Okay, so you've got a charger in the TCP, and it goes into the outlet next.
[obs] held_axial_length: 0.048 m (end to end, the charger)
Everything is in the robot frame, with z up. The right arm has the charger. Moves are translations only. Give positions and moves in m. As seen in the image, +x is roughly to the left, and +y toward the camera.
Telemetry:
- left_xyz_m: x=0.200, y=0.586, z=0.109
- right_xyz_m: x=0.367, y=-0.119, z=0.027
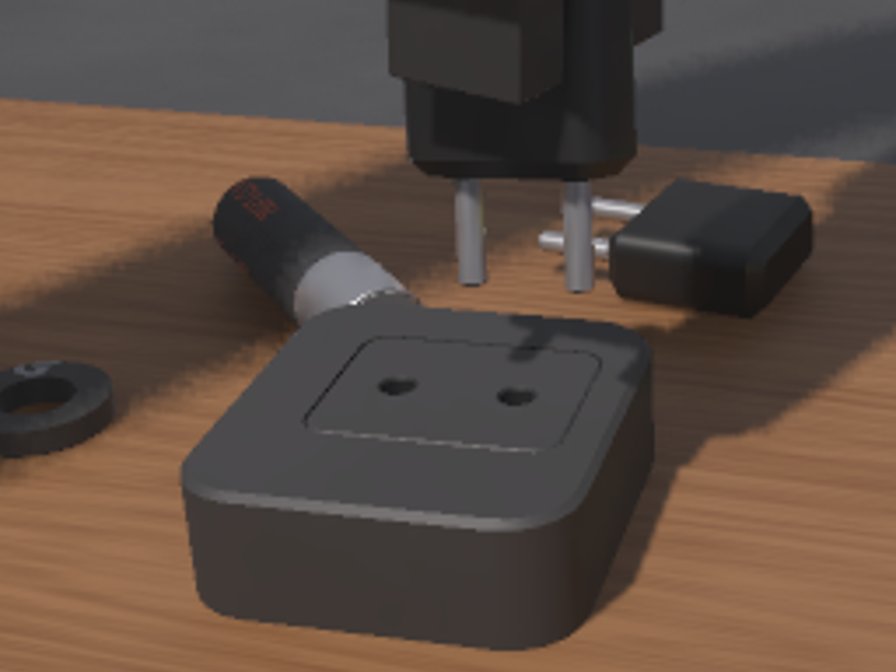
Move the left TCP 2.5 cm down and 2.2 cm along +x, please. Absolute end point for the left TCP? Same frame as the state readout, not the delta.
x=0.222, y=0.586, z=0.084
